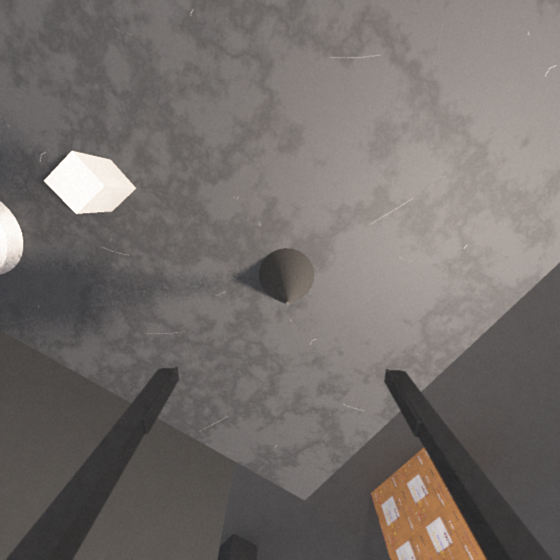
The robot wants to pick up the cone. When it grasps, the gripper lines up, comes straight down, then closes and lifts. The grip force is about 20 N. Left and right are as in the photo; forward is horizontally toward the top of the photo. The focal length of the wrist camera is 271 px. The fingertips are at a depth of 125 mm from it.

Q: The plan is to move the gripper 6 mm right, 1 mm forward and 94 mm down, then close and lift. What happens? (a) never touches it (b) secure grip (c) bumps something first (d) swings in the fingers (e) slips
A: b

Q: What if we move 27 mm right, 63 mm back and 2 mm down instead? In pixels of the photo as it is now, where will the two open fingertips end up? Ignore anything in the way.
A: (242, 472) and (421, 474)

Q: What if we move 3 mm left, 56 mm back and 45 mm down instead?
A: (207, 403) and (346, 404)
